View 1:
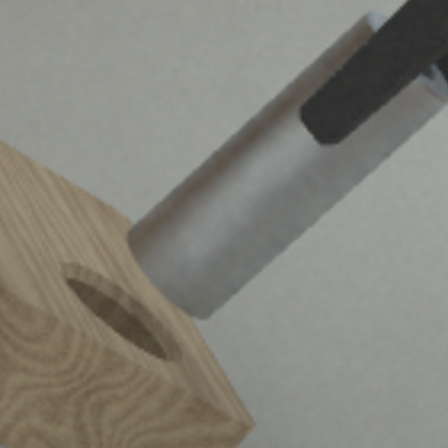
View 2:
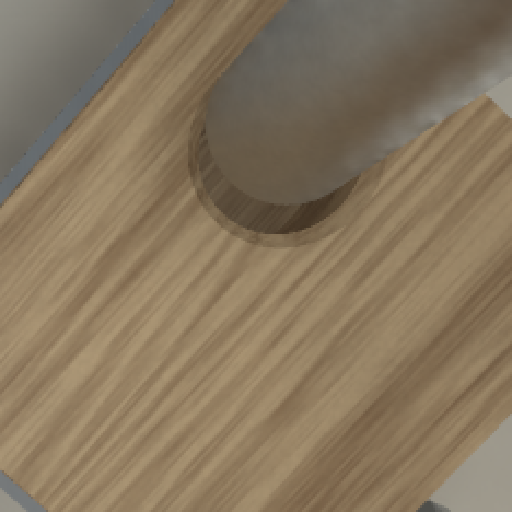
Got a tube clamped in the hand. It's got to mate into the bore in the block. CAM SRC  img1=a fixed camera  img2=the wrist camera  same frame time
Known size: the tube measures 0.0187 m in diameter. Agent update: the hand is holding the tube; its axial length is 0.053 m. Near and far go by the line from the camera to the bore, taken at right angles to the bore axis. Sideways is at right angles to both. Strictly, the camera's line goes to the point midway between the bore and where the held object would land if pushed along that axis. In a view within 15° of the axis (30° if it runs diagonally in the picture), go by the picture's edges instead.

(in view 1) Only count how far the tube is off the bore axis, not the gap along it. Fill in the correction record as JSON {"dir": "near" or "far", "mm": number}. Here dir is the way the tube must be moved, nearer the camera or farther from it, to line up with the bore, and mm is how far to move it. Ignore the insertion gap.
{"dir": "near", "mm": 3.2}
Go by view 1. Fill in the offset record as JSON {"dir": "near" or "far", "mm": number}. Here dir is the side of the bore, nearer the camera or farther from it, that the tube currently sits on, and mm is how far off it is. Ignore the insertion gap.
{"dir": "far", "mm": 3.2}
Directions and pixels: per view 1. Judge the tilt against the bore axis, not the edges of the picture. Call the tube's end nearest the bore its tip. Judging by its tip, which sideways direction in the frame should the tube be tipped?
Right
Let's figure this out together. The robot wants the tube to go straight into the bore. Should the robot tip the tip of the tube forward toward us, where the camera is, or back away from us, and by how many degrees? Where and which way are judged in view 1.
Forward toward us, 5 degrees.
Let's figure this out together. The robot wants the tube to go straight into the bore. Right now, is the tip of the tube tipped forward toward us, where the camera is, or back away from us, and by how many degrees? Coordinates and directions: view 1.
Back away from us, 5 degrees.
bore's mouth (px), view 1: (122,312)
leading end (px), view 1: (168,274)
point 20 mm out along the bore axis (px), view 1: (200,215)
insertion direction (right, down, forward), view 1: [-0.63, 0.75, 0.19]
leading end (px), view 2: (287,123)
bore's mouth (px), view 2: (288,146)
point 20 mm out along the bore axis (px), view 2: (365,109)
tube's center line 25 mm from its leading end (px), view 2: (410,18)
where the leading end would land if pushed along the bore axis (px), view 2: (258,138)
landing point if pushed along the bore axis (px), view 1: (134,316)
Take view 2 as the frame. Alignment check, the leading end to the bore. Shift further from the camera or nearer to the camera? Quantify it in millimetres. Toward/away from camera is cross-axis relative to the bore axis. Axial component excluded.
further, 2.8 mm
